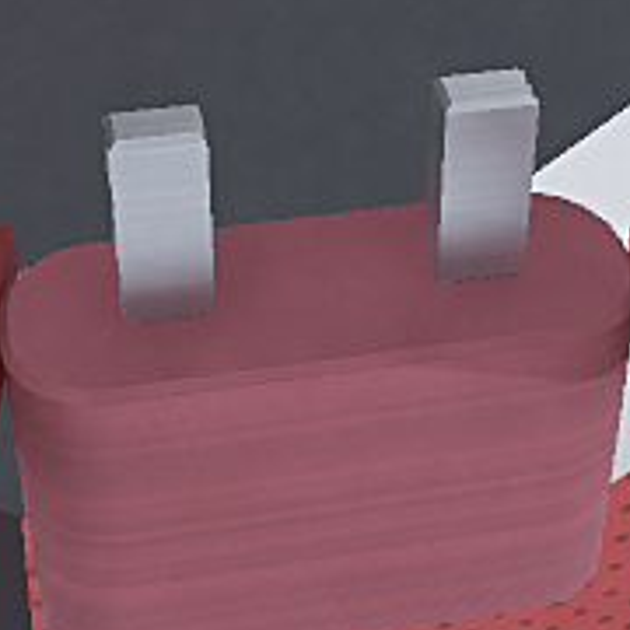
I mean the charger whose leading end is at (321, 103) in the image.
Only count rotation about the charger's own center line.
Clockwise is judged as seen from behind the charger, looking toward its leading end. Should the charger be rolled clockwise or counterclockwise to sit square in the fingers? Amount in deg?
11° counterclockwise
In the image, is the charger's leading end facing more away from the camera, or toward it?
Toward
